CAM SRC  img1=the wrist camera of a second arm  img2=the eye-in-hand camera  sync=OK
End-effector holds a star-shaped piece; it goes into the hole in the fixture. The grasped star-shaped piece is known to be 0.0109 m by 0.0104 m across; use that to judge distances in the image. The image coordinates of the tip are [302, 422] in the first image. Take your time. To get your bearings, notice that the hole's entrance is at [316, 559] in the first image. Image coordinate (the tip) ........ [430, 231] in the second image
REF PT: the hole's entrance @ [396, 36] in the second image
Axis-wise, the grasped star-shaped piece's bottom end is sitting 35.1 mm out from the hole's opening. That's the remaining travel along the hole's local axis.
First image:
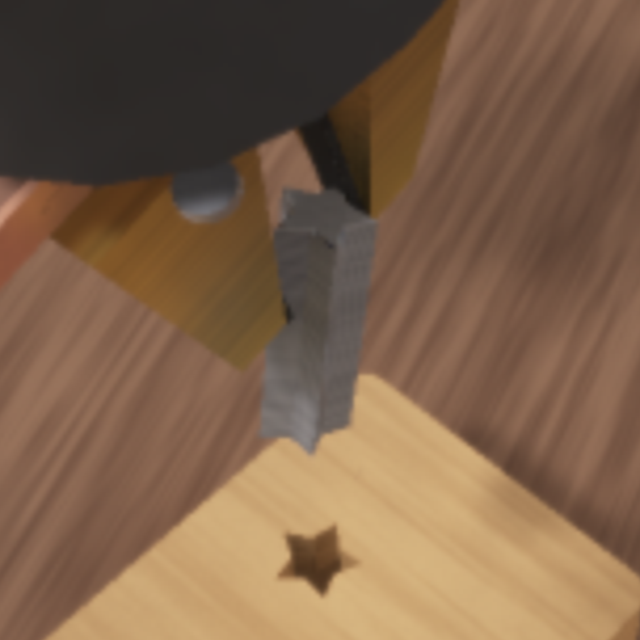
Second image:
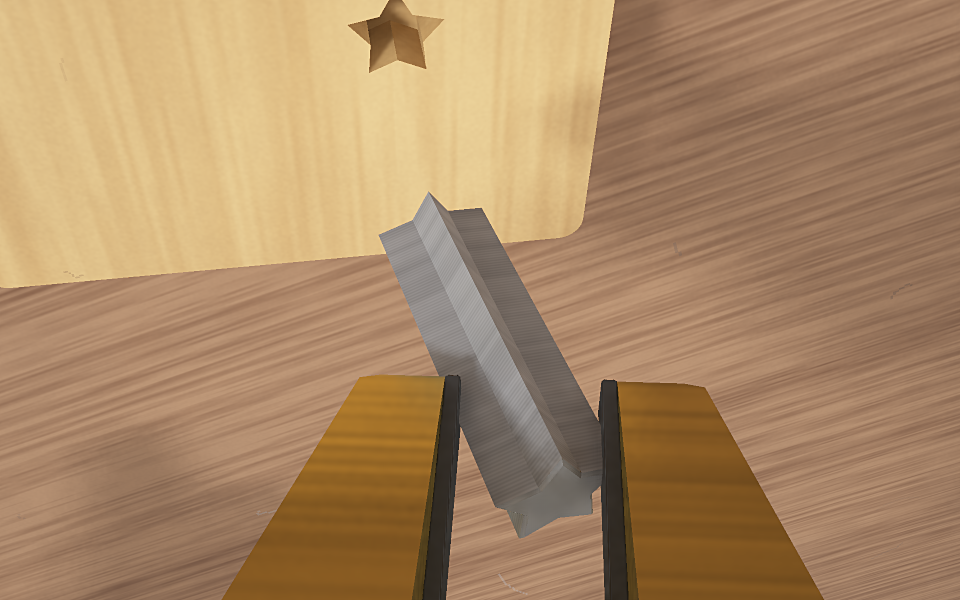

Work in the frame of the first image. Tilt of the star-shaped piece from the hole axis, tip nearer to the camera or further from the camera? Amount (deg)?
nearer, 7°
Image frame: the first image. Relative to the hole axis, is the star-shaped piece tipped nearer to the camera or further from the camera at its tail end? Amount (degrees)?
further, 7°
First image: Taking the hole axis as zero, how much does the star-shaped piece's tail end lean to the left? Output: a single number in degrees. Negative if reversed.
-9
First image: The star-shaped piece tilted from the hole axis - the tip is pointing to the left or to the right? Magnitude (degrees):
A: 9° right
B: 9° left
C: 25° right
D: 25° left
B
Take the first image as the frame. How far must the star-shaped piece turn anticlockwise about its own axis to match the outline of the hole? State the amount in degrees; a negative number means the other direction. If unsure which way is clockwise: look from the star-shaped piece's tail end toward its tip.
-3
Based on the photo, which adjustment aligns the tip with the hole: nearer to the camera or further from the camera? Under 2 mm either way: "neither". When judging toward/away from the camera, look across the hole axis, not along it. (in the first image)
neither
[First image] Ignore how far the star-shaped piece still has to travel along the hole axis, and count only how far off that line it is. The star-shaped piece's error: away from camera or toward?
Toward the camera.
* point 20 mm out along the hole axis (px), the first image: [305, 482]
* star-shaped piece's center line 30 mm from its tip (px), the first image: [321, 234]
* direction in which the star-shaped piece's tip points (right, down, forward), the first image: [-0.16, 0.61, 0.77]
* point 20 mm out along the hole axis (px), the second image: [415, 132]
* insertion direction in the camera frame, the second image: [-0.16, -0.72, 0.67]
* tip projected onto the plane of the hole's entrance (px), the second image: [394, 44]
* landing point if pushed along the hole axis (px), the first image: [320, 565]
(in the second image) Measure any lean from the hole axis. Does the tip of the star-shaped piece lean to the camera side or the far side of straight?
It leans to the camera side, by 2°.
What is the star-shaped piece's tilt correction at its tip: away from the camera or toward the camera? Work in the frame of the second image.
The tip needs 2° away from the camera.
